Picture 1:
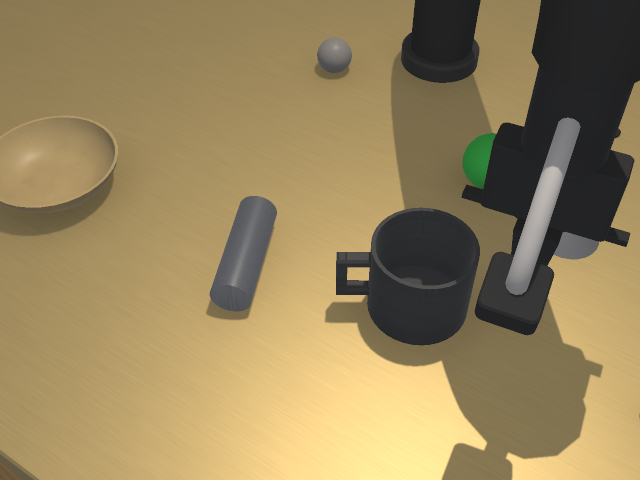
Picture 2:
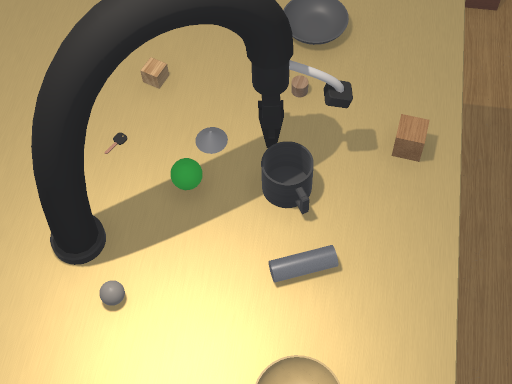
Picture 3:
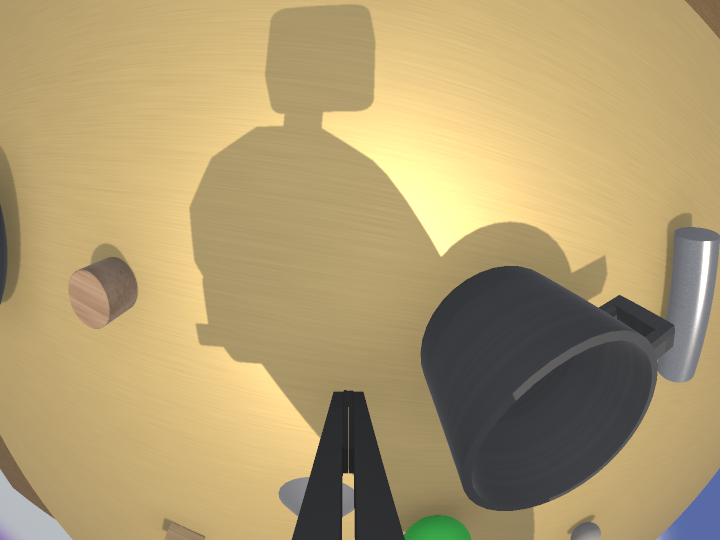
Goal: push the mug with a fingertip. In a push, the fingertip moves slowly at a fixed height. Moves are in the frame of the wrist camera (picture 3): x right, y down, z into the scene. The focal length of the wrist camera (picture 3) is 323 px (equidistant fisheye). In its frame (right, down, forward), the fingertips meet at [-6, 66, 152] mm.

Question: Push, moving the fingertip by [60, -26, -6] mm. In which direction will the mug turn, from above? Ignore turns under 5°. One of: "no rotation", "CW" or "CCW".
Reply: CW

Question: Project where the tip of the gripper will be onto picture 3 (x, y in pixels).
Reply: [472, 354]
